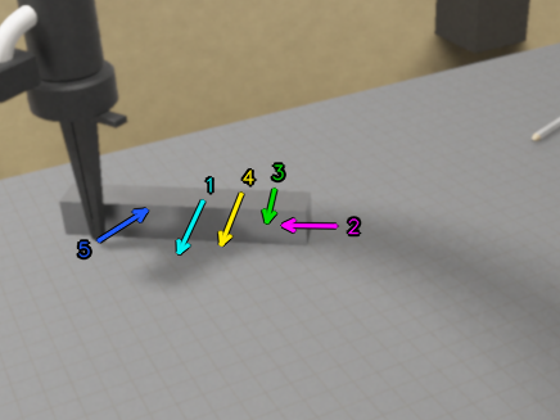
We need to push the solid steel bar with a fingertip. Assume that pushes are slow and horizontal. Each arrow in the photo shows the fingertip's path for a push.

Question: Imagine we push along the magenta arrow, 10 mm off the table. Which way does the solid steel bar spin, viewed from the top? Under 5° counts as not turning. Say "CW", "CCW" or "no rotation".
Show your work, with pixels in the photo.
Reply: The push goes from [335, 226] to [283, 225].
In the photo, it goes mostly left.
The center of mass is at [186, 213]. Projected to the push's height, it's at [187, 219].
The push's line passes through the center of mass.
Pushing left, through the center of mass, slides it with almost no turn.
Answer: no rotation
